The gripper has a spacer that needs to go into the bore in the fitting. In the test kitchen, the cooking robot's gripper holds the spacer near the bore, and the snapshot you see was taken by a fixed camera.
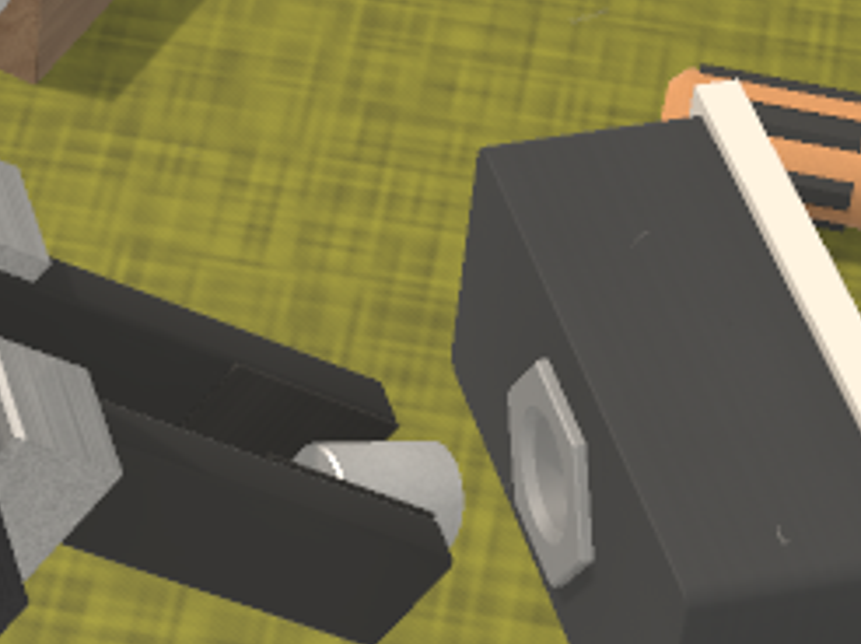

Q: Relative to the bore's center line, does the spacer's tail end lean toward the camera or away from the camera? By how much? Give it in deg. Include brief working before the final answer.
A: If it were straight, the spacer would be seen about 75° from end-on
It's seen about 58° from end-on
Its tail end leans 75 - 58 = 17° toward the camera, so its leading end points away from the camera
So: toward, 17 deg
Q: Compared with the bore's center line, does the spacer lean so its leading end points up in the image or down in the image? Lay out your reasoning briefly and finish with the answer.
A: Leading end at [431, 498]
10 mm back along its center line: [372, 499]
If it were straight, that would be at [365, 508]
The difference has a component of 7.3 px up in the image
At about 6.99 px/mm, that's 7.3 / 6.99 = 1.0 mm
Its tail end leans asin(1.0 / 10) = 6° that way, so its leading end points down in the image
So: down
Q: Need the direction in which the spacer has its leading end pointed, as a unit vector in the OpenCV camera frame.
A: [0.90, -0.01, 0.44]
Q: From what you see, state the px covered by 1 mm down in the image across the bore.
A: 6.9
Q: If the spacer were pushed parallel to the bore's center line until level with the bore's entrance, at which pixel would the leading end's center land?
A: [542, 480]
